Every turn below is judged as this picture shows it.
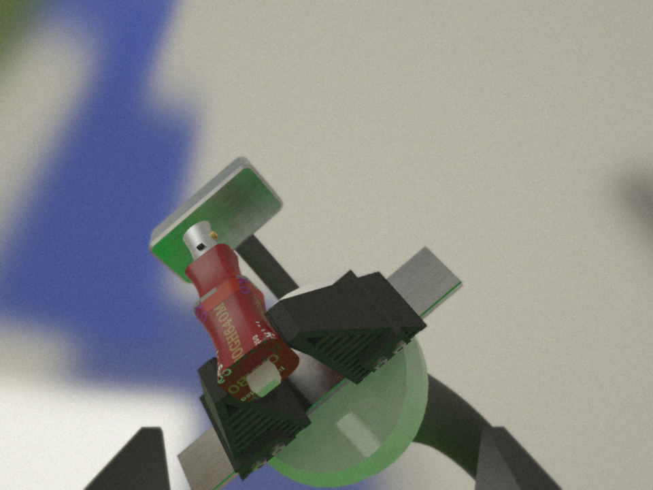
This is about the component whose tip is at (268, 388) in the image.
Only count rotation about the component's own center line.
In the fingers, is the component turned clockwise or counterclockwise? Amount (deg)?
clockwise, 5 deg
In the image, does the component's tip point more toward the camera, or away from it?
toward
